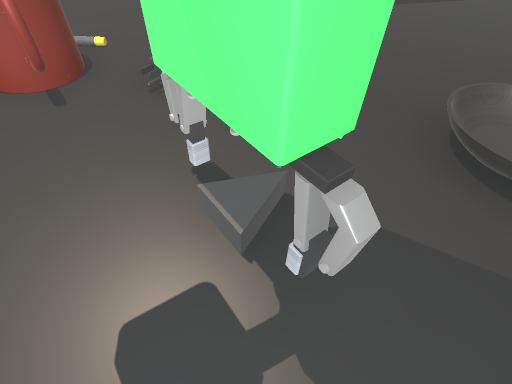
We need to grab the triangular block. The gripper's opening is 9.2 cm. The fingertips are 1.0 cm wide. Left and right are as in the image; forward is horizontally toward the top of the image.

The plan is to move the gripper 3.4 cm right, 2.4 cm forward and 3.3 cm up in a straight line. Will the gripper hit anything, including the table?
No.
